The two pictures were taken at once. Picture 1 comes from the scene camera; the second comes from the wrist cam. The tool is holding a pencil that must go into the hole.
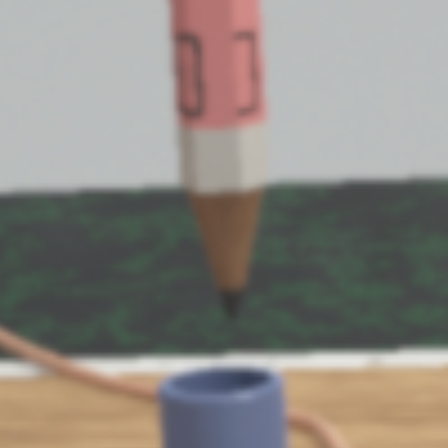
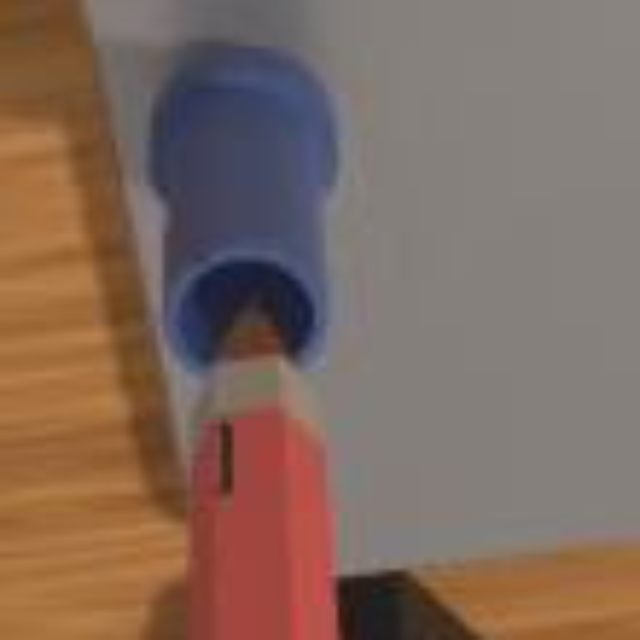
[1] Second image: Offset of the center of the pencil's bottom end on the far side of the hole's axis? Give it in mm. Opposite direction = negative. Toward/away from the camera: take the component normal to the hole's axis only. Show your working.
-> The second image: leading end at (250, 302), hole at (245, 319)
The first image: leading end at (232, 320), hole at (220, 380)
Let g be the gap along the axis, d the offset away from the second image's camera, and s the offset to the right in the second image
s ≈ 0.5 mm
In the second image it looks -1.4 mm out along the axis: 0.52 g + 0.86 d = -1.4
In the first image it looks 7.2 mm out along the axis: 0.97 g - 0.25 d - 0.07 s = 7.2
Solving: g = 6.1 mm, d = -5.3 mm
Answer: -5.3
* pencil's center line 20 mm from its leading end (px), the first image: (223, 156)
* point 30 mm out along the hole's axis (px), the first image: (203, 131)
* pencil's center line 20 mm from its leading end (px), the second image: (255, 430)
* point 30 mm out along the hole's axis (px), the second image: (248, 513)
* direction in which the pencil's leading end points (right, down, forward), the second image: [0.05, -0.63, 0.77]
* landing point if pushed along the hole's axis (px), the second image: (250, 266)
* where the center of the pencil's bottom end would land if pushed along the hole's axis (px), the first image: (236, 368)
